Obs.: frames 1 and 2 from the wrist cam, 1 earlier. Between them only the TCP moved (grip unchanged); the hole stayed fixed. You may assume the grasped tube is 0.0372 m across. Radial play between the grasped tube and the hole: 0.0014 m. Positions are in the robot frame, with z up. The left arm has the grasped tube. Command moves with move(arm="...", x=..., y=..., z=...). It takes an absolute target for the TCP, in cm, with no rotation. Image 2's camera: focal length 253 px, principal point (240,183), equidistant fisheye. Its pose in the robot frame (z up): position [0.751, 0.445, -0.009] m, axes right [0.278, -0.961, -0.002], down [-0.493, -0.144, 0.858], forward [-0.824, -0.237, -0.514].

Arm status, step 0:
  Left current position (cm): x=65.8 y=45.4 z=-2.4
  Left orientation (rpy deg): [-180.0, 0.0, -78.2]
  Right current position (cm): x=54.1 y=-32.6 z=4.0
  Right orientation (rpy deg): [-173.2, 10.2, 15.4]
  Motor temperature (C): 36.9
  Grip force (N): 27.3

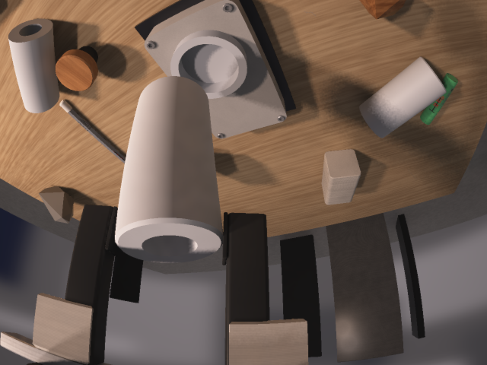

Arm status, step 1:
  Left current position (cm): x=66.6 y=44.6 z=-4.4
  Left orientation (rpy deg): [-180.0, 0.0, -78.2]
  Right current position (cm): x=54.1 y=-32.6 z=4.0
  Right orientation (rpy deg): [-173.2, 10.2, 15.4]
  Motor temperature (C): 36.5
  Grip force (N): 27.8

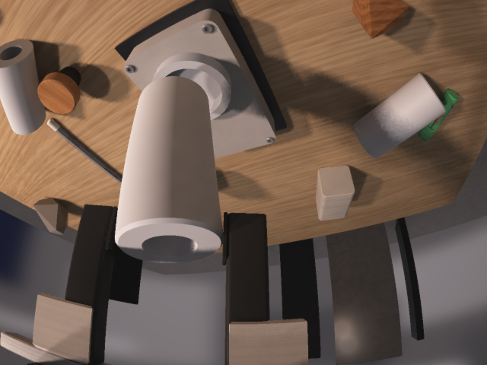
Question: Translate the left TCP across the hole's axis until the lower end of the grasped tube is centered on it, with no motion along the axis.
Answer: move(arm="left", x=65.4, y=43.9, z=-4.4)

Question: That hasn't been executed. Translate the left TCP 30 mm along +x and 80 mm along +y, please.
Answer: move(arm="left", x=69.6, y=52.6, z=-4.4)

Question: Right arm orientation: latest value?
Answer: [-173.2, 10.2, 15.4]

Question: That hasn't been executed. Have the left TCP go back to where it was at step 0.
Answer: move(arm="left", x=65.8, y=45.4, z=-2.4)
